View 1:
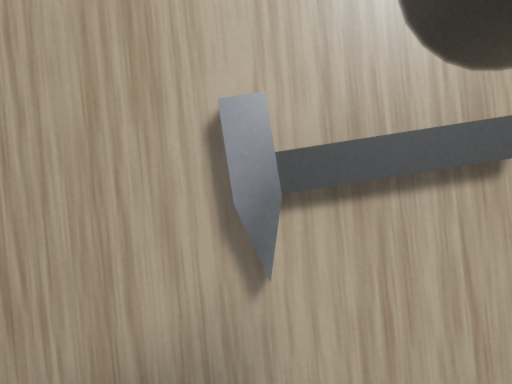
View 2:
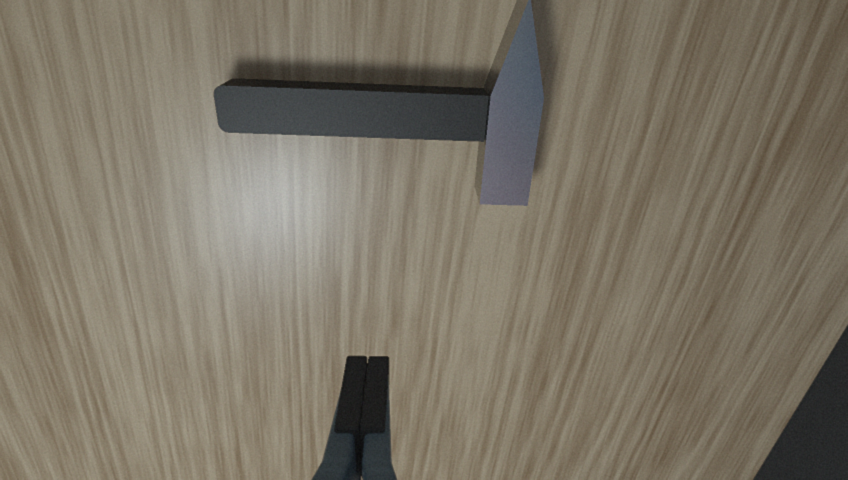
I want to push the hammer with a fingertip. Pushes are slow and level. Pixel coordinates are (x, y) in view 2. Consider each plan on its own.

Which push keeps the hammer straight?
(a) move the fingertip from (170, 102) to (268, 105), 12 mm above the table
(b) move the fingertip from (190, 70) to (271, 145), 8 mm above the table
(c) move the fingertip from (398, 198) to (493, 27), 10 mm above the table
(a)

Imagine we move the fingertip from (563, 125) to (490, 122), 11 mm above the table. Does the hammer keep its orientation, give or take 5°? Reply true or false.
true

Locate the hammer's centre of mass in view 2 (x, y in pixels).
(496, 122)
